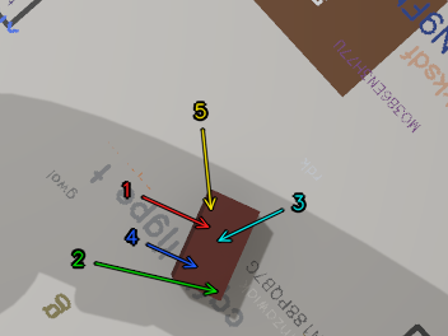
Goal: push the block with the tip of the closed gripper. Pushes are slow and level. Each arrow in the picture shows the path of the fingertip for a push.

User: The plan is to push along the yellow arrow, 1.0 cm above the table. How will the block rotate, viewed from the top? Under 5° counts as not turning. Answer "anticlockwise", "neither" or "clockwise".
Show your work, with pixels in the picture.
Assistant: The push goes from (202, 129) to (210, 209).
In the picture, it goes mostly down.
The center of mass is at (214, 243).
The push's line passes through the center of mass.
Pushing down, through the center of mass, slides it with almost no turn.
Answer: neither
